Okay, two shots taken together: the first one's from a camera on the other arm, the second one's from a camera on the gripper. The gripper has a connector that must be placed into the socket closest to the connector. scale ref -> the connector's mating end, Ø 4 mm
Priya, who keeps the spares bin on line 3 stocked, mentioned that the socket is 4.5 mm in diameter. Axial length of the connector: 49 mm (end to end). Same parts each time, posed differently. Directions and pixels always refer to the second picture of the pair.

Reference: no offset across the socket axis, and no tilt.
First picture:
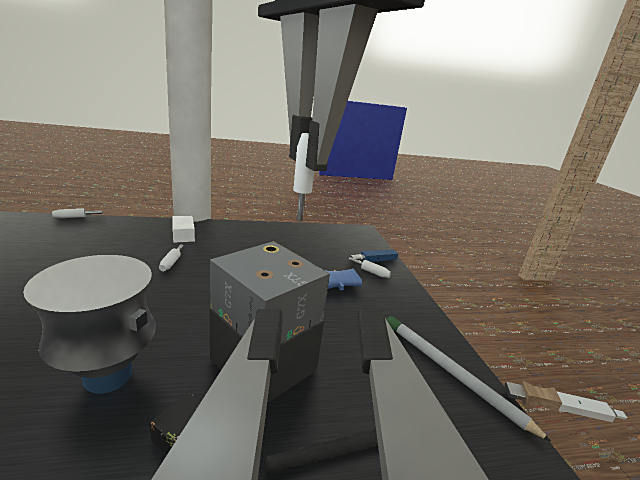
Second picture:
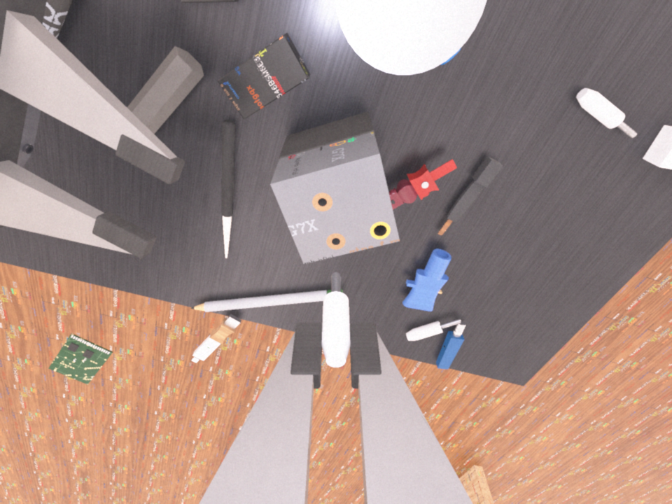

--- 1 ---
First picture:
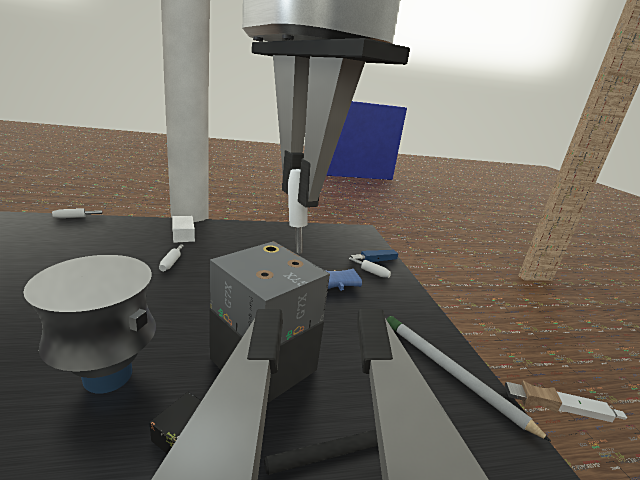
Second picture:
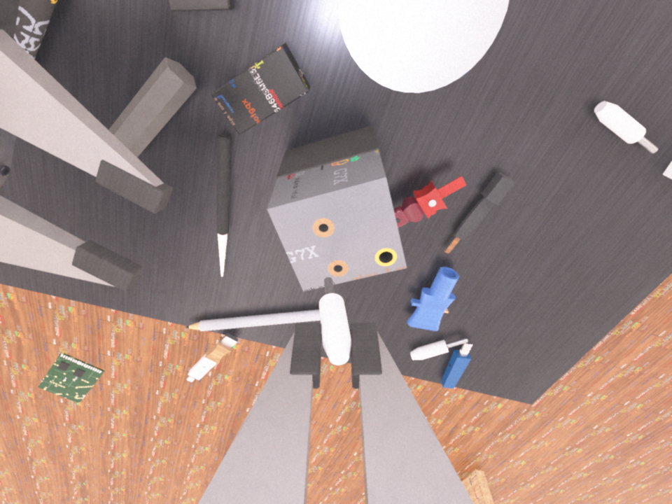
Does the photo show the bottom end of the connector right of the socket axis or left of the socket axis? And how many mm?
4.6 mm left

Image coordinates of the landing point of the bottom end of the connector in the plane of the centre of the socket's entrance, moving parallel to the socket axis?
x=328, y=267
